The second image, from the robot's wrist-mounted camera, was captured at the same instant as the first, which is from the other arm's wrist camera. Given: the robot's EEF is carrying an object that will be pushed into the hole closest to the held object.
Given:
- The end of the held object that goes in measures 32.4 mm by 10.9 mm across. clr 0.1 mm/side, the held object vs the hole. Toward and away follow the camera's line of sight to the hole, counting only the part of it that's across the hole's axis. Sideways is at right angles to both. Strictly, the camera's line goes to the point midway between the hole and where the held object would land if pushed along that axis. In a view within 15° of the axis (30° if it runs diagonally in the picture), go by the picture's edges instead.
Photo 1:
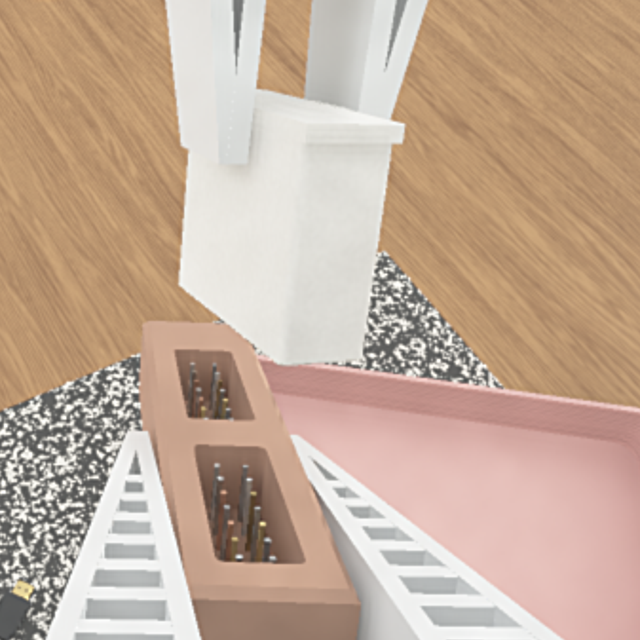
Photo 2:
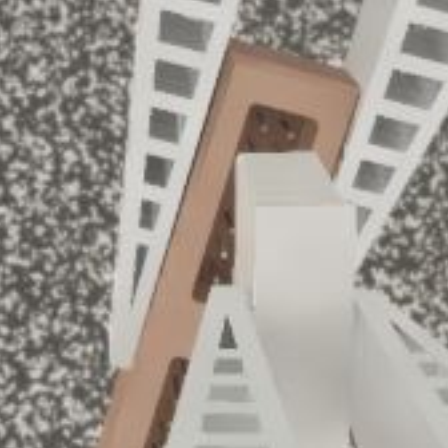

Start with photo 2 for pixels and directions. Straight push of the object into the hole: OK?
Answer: Not yet. Twist the object 16° clockwise, as seen from its rear end. Then slide it straight in.
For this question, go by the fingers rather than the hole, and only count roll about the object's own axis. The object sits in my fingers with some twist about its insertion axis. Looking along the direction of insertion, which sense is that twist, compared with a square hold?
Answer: Counterclockwise
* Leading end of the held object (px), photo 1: (261, 319)
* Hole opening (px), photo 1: (243, 497)
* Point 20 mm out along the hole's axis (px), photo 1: (257, 360)
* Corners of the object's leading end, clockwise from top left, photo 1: (176, 285), (247, 282), (365, 361), (278, 367)
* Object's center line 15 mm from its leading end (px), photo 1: (273, 203)
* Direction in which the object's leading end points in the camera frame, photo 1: [-0.05, 0.94, 0.34]
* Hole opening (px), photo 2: (254, 211)
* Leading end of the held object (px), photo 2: (275, 268)
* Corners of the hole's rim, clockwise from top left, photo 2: (250, 101), (321, 120), (257, 317), (189, 300)
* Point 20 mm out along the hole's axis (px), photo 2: (270, 254)
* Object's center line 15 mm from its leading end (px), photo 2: (289, 309)
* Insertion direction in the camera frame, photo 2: [-0.04, -0.26, 0.96]
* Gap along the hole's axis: 25.6 mm
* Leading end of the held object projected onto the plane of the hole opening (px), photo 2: (254, 211)
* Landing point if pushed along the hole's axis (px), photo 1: (243, 497)
